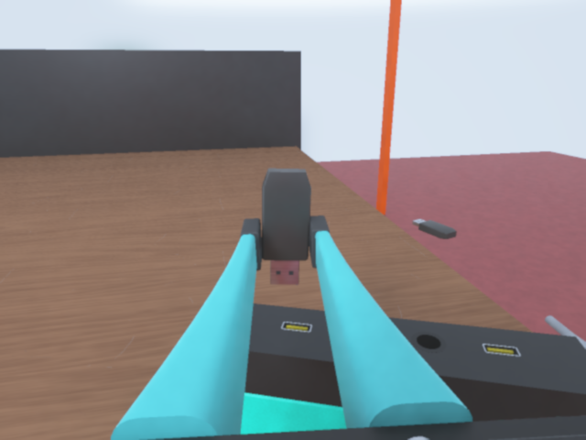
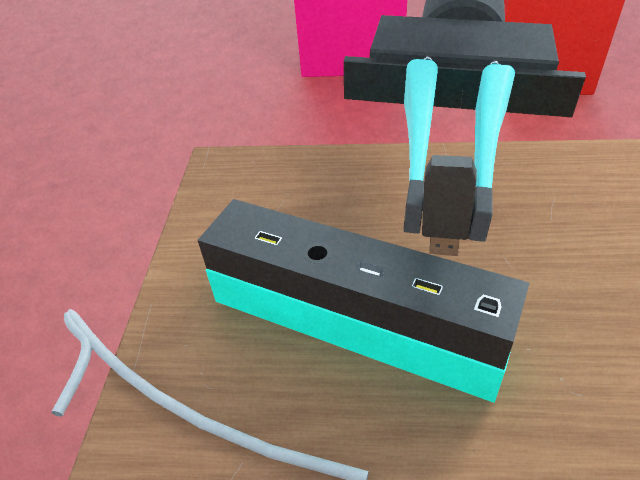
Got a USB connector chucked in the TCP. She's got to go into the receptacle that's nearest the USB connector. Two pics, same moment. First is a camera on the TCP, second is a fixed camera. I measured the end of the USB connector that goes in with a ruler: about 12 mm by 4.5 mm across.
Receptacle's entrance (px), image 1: (296, 326)
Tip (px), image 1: (284, 282)
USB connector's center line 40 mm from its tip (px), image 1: (286, 190)
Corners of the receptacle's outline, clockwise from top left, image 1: (284, 322), (311, 325), (309, 331), (282, 328)
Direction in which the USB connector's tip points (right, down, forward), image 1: [-0.03, 0.94, 0.33]
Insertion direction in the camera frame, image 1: [0.01, 0.94, 0.34]
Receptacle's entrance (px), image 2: (427, 286)
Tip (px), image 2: (443, 251)
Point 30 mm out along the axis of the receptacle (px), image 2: (432, 240)
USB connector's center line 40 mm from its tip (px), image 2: (450, 178)
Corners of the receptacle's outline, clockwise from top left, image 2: (416, 278), (441, 286), (438, 294), (412, 286)
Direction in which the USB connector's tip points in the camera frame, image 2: [0.10, 0.70, 0.71]
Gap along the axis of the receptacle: 23.0 mm
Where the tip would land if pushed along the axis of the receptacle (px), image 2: (438, 286)
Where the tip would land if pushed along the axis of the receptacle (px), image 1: (285, 328)
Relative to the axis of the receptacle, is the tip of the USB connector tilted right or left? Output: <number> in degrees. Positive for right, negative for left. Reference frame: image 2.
2
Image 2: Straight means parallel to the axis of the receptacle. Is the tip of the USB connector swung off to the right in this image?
Yes.
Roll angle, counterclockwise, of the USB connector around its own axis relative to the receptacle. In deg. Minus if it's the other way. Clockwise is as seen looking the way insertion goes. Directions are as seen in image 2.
13
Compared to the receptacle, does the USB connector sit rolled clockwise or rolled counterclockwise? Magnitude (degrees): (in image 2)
Counterclockwise, 13 deg
